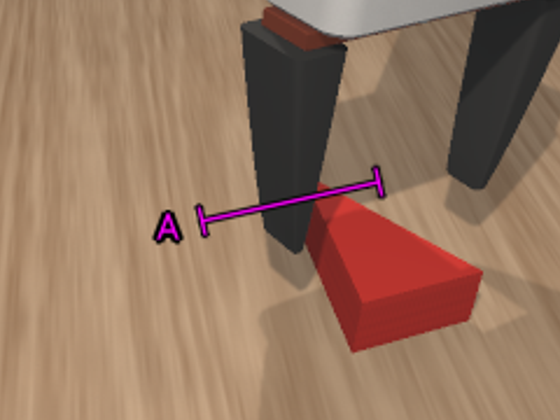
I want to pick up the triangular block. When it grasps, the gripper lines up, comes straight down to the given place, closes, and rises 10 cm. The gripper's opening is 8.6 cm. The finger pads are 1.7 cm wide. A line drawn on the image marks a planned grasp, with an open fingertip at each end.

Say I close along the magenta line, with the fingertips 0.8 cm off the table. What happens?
It's held firmly, and lifts cleanly.
